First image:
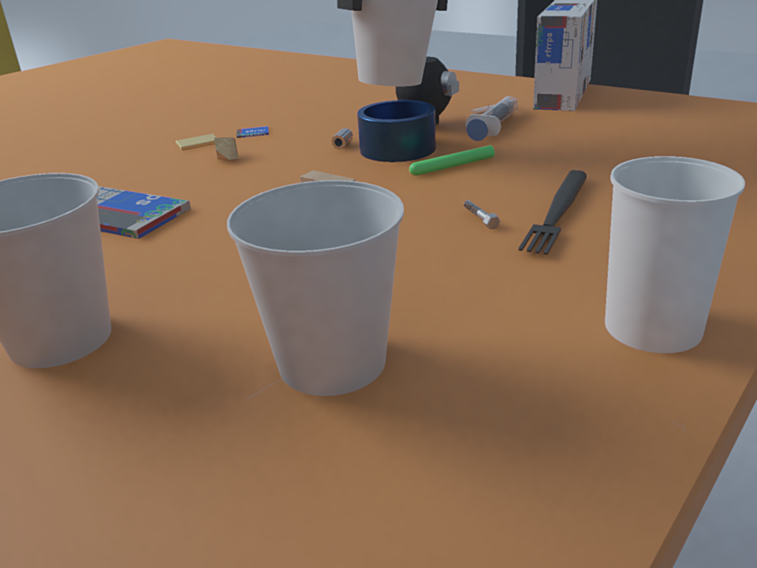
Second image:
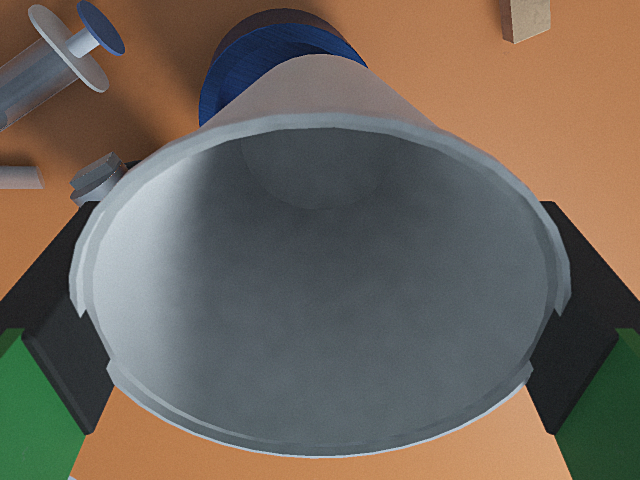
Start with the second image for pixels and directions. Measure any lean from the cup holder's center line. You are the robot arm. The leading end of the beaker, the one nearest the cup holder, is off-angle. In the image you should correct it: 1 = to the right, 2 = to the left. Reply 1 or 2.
2

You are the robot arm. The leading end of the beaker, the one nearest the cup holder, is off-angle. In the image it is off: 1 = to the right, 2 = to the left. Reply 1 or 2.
1

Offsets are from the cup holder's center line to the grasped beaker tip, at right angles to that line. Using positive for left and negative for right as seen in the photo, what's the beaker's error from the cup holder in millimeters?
-8 mm

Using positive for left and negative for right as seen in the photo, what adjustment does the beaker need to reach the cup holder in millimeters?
+8 mm

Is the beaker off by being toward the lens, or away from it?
Toward the lens, 2 mm.

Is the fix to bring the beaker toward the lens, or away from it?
Away from the lens, 2 mm.
